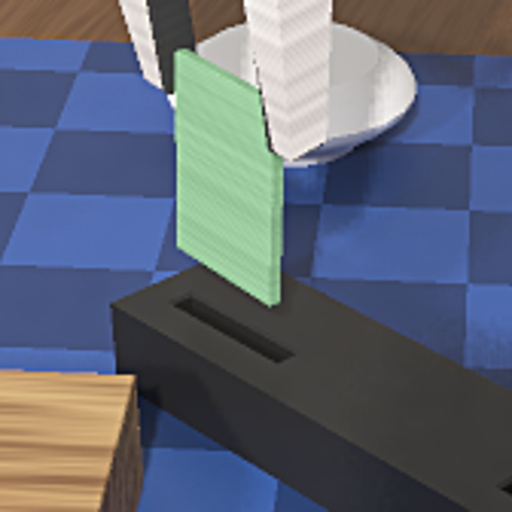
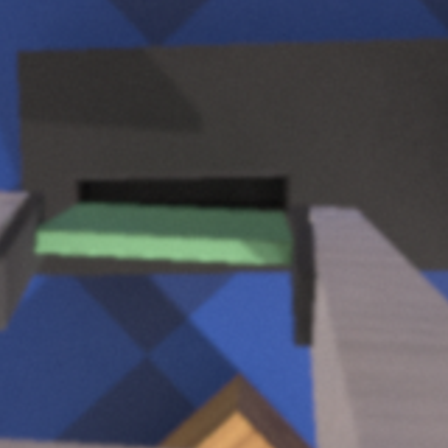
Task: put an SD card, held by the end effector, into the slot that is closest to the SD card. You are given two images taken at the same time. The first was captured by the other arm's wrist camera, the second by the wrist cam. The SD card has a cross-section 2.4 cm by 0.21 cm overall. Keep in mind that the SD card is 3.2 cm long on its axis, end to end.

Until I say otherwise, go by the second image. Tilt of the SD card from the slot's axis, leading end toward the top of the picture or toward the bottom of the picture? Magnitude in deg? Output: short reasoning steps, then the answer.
Leading end at [180, 217]
30 mm back along its center line: [164, 244]
If it were straight, that would be at [158, 257]
The difference has a component of 12.6 px toward the top of the picture
At about 10.45 px/mm, that's 12.6 / 10.45 = 1.2 mm
Its rear end leans asin(1.2 / 30) = 2° that way, so its leading end points toward the bottom of the picture
Answer: Down, 2 degrees

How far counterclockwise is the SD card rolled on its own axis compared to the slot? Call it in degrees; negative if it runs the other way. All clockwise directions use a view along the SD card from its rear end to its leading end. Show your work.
Across its leading end, its midline runs from [78, 212] to [282, 222]
Matched to the slot, that would run from [78, 219] to [282, 215]
So it's rolled about 4° clockwise
Answer: -4

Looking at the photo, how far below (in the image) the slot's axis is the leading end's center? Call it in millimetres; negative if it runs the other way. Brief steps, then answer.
Leading end at [180, 217], slot at [179, 195]
Gap along the axis ≈ 10.1 mm
Pushed straight in, it lands at [185, 207]
Its miss has a component of 11.8 px toward the bottom of the picture
Scale that way ≈ 7.95 px/mm
Offset = 11.8 / 7.95 = 1.5 mm
Answer: 1.5

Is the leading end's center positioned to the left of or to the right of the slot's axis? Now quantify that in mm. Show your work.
Leading end at [180, 217], slot at [179, 195]
Gap along the axis ≈ 10.1 mm
Pushed straight in, it lands at [185, 207]
Its miss has a component of 6.2 px right
Scale that way ≈ 7.99 px/mm
Offset = 6.2 / 7.99 = 0.8 mm
Answer: Right, 0.8 mm
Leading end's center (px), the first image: [227, 275]
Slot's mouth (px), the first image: [233, 326]
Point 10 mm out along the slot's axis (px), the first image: [231, 270]
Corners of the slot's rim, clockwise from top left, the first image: [171, 302], [191, 293], [297, 351], [277, 361]
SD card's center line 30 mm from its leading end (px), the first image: [229, 89]
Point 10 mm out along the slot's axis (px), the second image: [173, 204]
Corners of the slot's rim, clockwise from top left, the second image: [75, 179], [284, 175], [285, 210], [76, 214]
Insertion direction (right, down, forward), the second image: [0.10, -0.13, 0.99]
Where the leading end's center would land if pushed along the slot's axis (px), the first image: [229, 331]

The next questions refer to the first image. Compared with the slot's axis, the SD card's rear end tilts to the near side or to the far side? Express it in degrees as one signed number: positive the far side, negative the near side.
1
